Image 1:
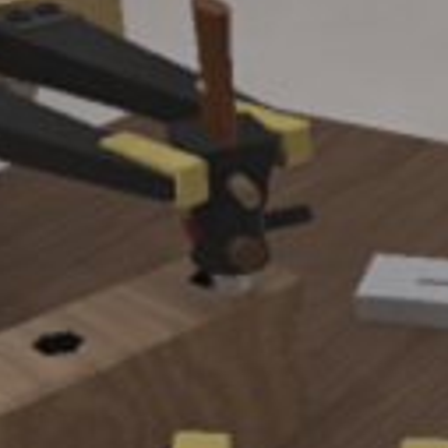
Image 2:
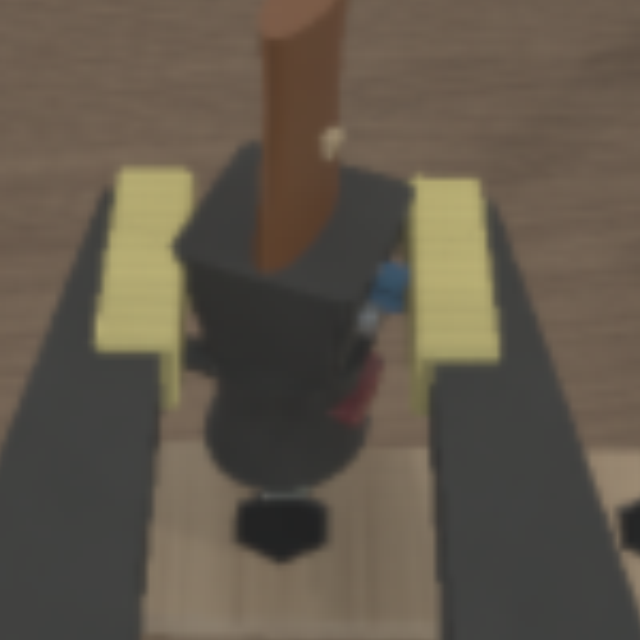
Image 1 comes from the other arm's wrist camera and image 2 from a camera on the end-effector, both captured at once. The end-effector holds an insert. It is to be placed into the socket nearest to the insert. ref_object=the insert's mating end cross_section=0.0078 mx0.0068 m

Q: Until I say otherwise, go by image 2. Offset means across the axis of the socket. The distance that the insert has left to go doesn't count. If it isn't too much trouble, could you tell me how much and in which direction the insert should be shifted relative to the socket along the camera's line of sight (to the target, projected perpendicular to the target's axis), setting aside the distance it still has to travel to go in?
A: 6.6 mm toward the camera
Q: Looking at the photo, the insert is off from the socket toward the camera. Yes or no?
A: No
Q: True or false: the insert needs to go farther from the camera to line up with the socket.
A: False
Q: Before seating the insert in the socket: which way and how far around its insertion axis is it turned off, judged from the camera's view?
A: clockwise 21°
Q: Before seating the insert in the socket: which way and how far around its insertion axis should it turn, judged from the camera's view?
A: counterclockwise 21°
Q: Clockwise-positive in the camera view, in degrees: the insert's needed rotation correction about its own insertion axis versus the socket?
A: -21°
